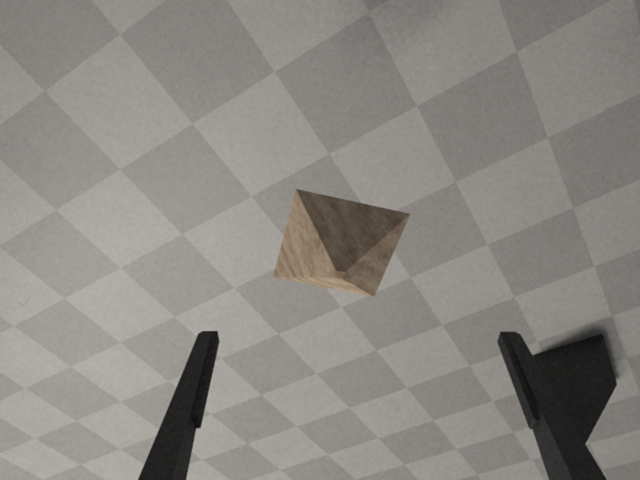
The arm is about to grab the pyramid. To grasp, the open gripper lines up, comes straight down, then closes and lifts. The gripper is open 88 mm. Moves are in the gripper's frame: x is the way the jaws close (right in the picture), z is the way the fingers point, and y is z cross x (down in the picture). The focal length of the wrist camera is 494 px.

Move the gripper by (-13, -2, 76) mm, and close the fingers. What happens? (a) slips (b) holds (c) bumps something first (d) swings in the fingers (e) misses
e

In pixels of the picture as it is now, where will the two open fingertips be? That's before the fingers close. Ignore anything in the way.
(218, 200) and (420, 200)
